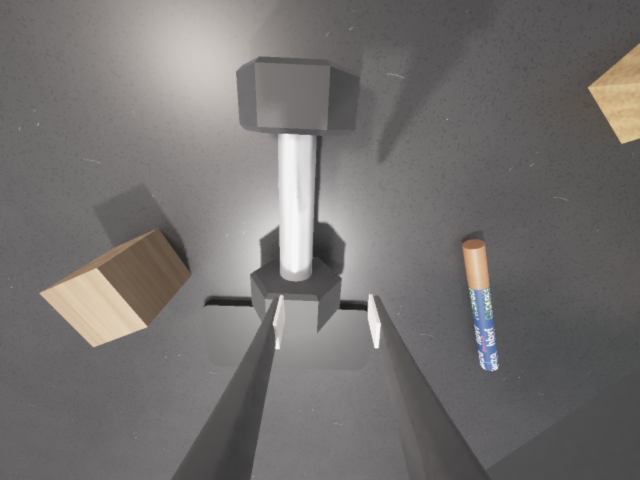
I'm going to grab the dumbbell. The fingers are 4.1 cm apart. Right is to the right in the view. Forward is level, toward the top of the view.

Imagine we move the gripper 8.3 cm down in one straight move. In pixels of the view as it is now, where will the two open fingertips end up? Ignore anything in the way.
(298, 239) and (351, 238)

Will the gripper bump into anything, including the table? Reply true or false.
true
